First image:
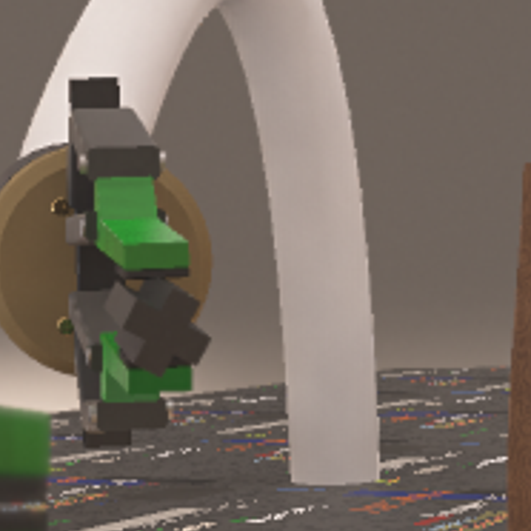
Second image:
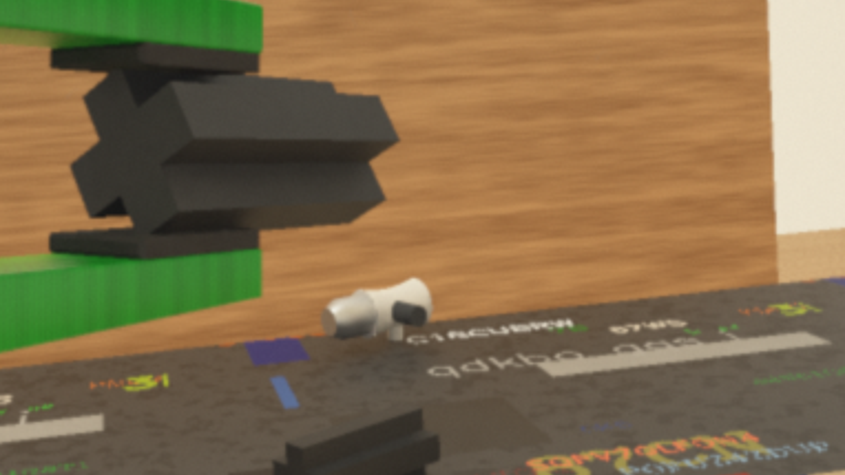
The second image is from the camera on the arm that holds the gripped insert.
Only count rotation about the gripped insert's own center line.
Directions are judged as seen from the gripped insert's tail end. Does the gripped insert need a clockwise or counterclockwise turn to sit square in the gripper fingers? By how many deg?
30° clockwise

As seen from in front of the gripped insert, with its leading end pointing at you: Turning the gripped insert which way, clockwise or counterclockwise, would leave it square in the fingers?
Counterclockwise
